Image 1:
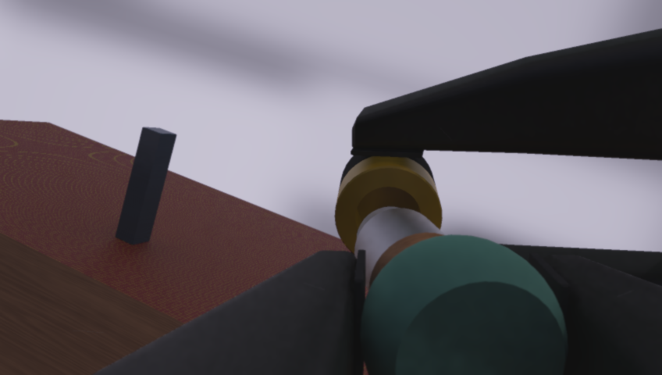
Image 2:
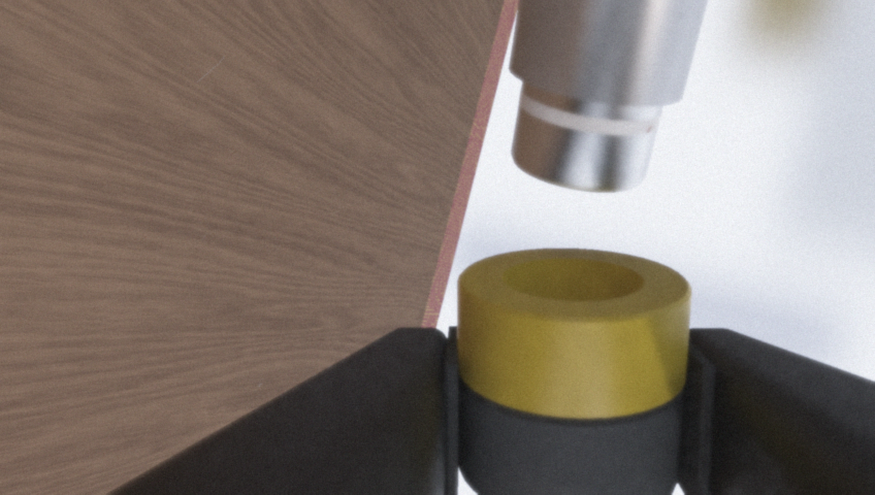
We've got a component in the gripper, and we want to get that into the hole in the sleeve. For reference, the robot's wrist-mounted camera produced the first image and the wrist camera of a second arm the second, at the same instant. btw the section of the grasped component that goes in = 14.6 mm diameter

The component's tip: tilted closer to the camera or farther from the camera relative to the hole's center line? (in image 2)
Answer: farther

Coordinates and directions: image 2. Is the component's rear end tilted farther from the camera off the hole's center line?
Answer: no

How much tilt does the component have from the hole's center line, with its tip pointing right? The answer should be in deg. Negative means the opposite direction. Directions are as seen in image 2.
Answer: -9

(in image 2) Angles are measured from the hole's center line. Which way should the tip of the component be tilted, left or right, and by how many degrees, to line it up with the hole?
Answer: Right, 9 degrees

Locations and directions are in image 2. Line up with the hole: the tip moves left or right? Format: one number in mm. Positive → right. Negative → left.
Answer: -0.1

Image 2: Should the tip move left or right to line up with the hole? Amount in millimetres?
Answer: 0.1 mm left
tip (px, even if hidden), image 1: [388, 238]
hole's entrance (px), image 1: [388, 217]
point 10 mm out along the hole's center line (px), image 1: [388, 234]
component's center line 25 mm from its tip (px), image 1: [415, 275]
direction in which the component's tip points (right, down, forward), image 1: [-0.10, -0.18, 0.98]
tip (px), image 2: [576, 167]
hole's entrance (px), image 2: [572, 277]
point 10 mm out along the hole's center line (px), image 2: [575, 190]
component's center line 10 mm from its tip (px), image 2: [595, 76]
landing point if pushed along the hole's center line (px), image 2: [572, 277]
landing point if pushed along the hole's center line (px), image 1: [387, 217]
